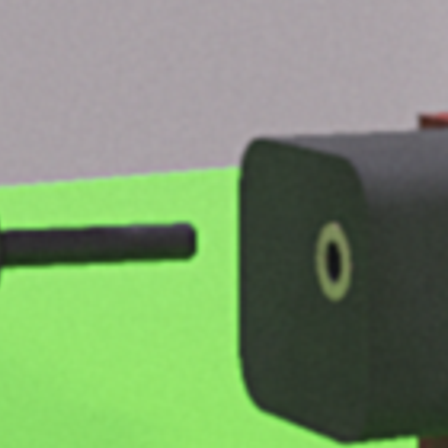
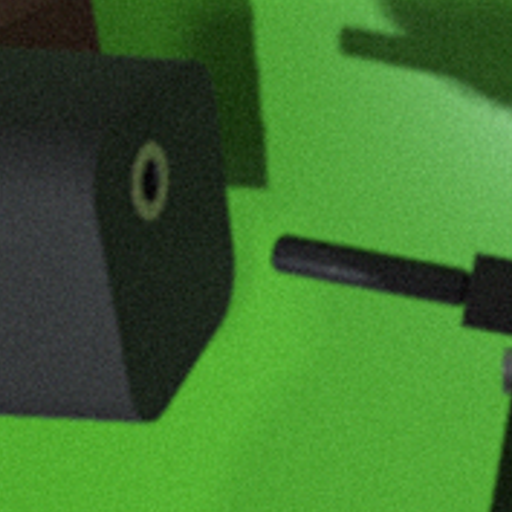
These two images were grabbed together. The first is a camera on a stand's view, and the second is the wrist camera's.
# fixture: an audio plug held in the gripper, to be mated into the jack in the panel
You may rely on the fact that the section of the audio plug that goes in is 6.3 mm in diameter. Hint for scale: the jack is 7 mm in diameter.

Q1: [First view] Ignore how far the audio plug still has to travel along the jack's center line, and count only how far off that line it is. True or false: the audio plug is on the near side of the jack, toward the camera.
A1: False

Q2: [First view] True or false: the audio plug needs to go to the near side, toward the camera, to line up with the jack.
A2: True

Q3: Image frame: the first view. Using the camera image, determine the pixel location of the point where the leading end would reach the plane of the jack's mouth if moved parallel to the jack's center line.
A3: (309,233)

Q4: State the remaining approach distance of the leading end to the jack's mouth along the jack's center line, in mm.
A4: 19 mm

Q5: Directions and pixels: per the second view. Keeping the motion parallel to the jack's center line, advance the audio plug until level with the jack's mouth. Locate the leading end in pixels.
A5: (150,244)

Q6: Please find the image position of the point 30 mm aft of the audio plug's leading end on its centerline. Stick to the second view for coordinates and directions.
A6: (468,289)

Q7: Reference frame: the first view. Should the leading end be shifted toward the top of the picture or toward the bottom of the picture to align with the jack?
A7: Down

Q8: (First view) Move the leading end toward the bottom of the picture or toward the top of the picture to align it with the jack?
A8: Down

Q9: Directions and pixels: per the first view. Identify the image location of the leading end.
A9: (195,241)

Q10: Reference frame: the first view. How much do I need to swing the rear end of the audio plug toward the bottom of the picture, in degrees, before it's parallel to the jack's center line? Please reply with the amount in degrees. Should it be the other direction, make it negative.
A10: 1

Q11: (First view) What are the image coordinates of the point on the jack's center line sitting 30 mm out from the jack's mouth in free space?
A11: (148,274)

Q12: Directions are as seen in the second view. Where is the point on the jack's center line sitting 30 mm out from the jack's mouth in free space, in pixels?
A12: (349,193)

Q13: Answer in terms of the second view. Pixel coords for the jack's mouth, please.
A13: (150,180)

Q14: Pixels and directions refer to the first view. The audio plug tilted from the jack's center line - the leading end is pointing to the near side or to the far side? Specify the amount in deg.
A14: Near side, 9°

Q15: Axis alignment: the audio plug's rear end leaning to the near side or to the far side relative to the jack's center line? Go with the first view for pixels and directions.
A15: Far side

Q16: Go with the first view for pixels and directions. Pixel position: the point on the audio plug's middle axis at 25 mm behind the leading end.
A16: (29,248)

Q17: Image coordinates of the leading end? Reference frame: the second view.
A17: (274,251)

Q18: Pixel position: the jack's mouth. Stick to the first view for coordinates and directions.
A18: (333,261)
